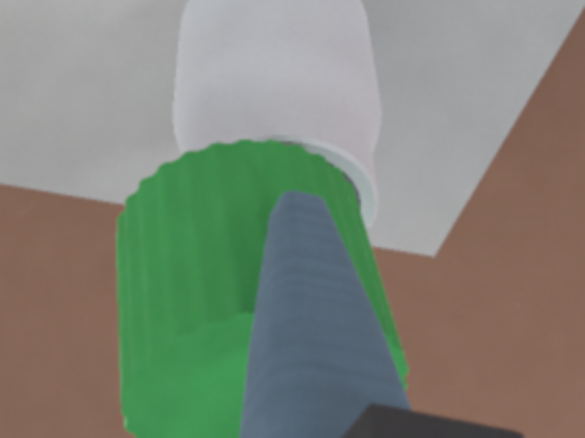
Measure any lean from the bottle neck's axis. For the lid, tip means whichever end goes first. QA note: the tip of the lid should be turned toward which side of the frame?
Right
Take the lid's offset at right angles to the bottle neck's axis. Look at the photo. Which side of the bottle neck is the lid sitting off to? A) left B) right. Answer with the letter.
A
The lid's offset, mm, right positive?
-6.8 mm
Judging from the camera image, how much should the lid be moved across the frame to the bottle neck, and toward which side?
6.8 mm toward the right
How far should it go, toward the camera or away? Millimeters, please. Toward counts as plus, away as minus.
-2.6 mm
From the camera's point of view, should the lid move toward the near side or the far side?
Toward the far side.
